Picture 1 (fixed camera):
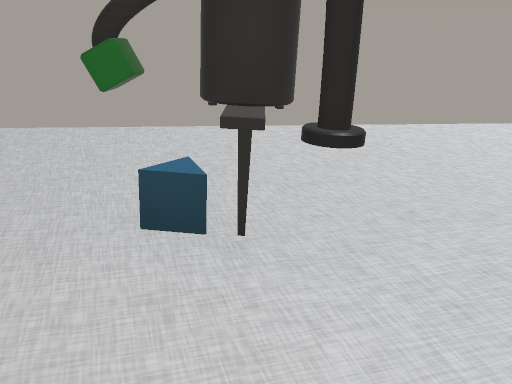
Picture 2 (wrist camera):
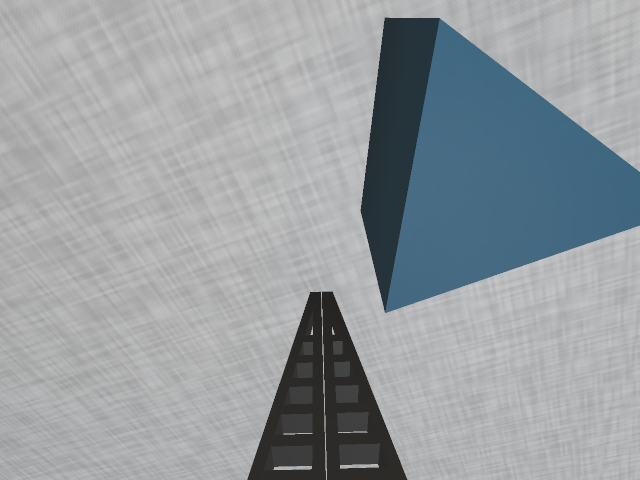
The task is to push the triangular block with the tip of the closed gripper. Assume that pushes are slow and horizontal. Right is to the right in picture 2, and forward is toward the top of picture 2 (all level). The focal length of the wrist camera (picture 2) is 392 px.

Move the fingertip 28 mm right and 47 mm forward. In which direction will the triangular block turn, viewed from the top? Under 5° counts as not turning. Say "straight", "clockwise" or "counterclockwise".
clockwise
